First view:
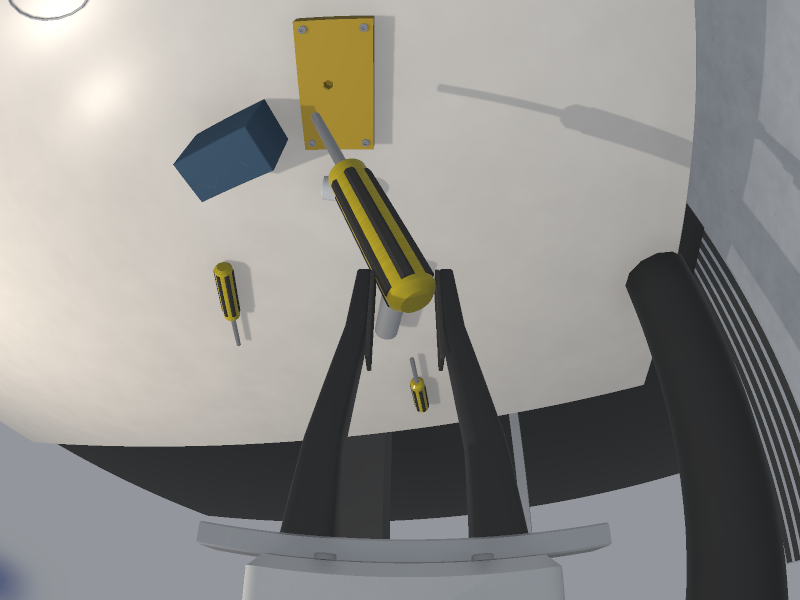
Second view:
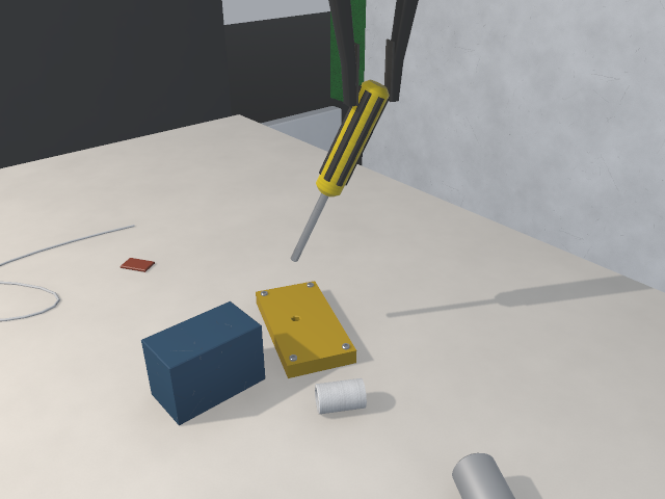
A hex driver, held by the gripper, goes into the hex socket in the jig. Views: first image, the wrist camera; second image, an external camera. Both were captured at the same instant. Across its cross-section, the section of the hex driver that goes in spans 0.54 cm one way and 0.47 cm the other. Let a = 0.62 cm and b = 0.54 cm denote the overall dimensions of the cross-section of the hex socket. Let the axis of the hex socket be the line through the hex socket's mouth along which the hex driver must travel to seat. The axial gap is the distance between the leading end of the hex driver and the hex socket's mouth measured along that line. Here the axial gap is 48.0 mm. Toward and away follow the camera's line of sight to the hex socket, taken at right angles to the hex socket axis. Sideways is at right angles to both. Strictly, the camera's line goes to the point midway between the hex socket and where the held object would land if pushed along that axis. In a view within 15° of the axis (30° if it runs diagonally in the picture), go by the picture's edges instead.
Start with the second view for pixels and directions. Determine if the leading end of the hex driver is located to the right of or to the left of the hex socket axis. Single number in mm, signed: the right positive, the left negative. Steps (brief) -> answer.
Tip at (293, 260), hex socket at (295, 318)
Gap along the axis ≈ 48.0 mm
Pushed straight in, it lands at (296, 318)
Its miss has a component of 0.1 px to the right
Scale that way ≈ 1.41 px/mm
Offset = 0.1 / 1.41 = 0.1 mm
So: 0.1
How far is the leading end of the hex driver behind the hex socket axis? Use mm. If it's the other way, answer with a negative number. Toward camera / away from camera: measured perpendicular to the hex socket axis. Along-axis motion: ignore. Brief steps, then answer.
The second view: tip at (293, 260), hex socket at (295, 318)
The first view: tip at (315, 116), hex socket at (328, 85)
Let g be the gap along the axis, d the offset away from the second view's camera, and s the offset to the right in the second view
s ≈ 0.0 mm
In the second view it looks 38.9 mm out along the axis: 0.81 g + 0.58 d = 38.9
In the first view it looks 18.1 mm out along the axis: 0.37 g - 0.91 d - 0.17 s = 18.1
Solving: g = 48.2 mm, d = -0.3 mm
So: -0.3
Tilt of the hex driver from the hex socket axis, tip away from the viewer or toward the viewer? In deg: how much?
Toward, 1 degree
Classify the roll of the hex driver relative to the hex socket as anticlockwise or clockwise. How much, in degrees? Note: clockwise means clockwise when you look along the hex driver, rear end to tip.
Can't tell exactly from this view: somewhere between 14 degrees clockwise and 16 degrees anticlockwise. A closer look or another angle would help.
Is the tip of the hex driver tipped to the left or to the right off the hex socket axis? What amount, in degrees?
Left, 25 degrees
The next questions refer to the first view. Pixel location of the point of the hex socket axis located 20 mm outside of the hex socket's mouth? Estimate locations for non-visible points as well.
(323, 96)
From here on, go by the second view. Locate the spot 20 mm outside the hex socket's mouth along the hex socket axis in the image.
(295, 294)
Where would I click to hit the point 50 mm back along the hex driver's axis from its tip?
(324, 196)
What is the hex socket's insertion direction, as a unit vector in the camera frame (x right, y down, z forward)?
[0.00, 0.87, 0.49]
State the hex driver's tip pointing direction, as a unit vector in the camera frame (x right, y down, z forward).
[-0.41, 0.81, 0.41]
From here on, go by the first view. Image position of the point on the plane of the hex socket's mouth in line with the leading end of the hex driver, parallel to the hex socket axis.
(328, 85)
